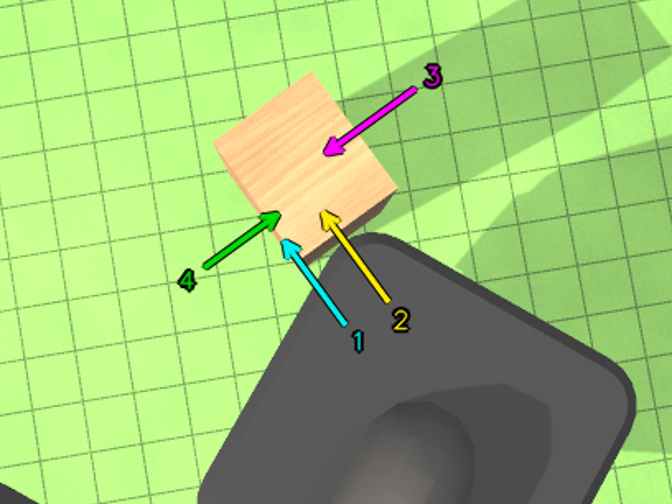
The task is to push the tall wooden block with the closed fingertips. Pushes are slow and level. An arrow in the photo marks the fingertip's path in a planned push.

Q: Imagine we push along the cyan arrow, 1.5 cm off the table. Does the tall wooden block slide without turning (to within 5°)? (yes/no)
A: no

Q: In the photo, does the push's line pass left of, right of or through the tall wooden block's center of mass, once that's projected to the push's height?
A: Left of it

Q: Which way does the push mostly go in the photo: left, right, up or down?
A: up

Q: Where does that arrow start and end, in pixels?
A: From (344, 323) to (285, 242)
